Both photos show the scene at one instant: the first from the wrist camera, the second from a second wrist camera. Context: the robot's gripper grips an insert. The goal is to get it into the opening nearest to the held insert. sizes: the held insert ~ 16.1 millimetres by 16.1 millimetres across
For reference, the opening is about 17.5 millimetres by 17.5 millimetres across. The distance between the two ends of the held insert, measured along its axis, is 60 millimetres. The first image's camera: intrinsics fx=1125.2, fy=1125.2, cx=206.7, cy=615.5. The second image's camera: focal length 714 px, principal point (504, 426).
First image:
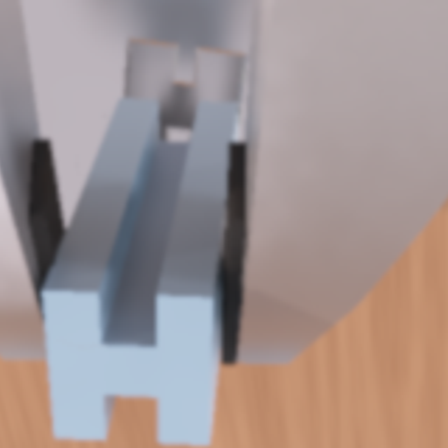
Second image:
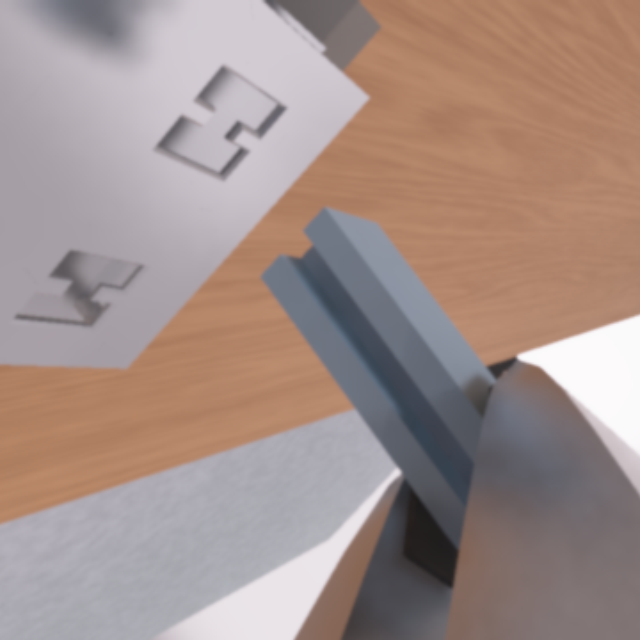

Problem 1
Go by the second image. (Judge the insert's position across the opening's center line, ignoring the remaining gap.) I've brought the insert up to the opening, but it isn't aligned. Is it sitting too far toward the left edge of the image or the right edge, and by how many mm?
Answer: The left edge, 1 mm
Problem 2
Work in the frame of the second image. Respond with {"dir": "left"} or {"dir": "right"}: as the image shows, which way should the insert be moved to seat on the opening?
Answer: {"dir": "right"}
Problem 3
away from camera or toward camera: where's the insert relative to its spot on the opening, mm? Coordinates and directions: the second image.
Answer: toward camera, 2 mm
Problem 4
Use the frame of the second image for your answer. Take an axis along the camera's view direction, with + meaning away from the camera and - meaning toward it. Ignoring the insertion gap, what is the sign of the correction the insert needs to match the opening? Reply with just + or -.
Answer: +
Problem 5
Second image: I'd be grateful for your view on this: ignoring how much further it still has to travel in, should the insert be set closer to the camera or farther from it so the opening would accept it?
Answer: farther
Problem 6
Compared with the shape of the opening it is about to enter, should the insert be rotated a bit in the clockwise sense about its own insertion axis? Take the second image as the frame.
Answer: Yes
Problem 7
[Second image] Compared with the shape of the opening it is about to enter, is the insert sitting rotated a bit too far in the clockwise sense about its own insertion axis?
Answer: No
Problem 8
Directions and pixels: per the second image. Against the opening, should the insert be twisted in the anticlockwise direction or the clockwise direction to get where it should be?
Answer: clockwise
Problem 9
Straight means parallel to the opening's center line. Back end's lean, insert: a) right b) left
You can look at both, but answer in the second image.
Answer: b
